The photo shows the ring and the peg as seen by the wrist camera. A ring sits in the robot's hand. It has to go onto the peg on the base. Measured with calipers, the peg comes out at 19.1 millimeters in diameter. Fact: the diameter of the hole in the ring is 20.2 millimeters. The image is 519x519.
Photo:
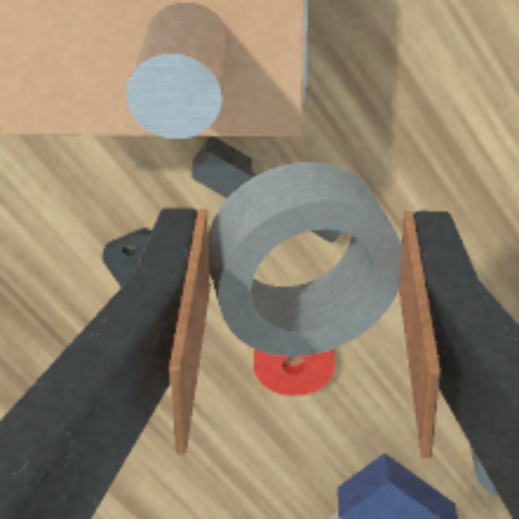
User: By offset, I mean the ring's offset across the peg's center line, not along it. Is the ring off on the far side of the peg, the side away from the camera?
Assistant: Yes
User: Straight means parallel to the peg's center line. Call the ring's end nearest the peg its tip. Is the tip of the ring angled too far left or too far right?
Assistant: Too far left
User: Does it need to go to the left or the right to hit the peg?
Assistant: left
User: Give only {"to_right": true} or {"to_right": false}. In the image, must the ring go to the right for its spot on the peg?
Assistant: {"to_right": false}
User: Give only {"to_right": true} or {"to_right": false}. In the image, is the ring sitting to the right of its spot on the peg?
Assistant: {"to_right": true}
